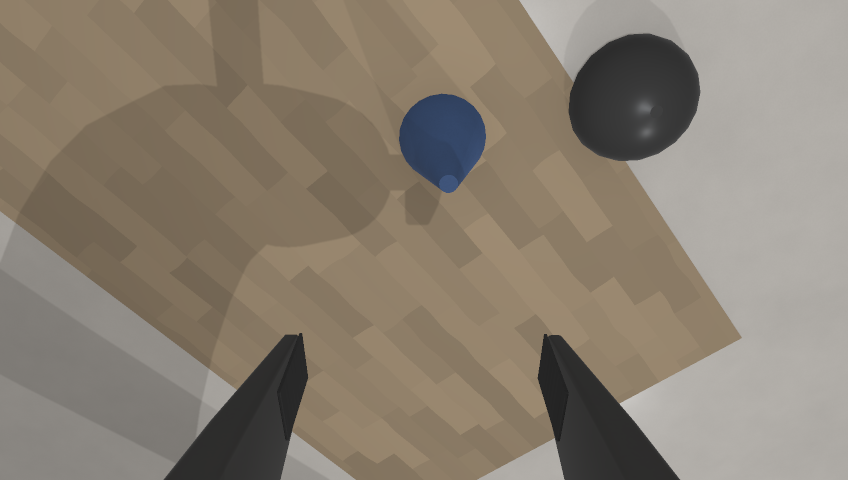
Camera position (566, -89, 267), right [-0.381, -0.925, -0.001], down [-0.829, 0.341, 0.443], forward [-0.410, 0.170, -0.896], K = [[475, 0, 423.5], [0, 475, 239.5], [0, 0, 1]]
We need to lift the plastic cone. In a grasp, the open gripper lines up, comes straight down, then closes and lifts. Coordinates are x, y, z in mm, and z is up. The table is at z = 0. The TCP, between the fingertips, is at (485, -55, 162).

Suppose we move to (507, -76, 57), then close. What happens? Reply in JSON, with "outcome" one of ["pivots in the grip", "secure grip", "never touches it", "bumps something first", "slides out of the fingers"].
{"outcome": "secure grip"}
